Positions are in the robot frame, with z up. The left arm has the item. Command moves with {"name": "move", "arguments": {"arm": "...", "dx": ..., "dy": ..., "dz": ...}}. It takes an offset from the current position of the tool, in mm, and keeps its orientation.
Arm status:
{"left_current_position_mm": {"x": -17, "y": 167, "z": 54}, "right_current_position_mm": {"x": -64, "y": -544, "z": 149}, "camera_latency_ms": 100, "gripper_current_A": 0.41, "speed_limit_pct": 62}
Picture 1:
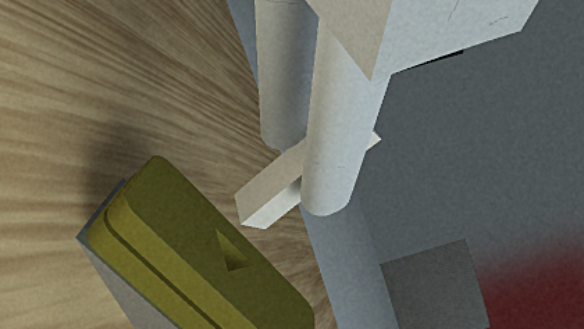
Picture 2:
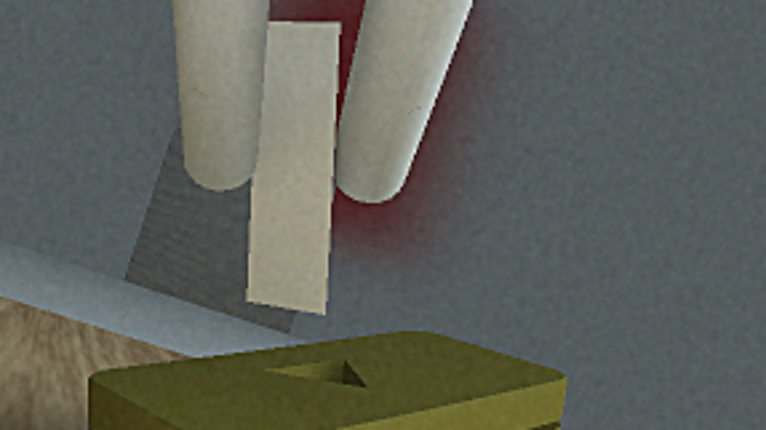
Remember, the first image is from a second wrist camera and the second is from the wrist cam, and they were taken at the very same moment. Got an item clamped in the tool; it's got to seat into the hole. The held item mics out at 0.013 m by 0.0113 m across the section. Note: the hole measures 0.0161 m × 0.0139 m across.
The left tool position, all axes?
{"x": -17, "y": 167, "z": 54}

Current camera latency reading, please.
100 ms

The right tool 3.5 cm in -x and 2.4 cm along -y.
{"name": "move", "arguments": {"arm": "right", "dx": -35, "dy": -24, "dz": 0}}
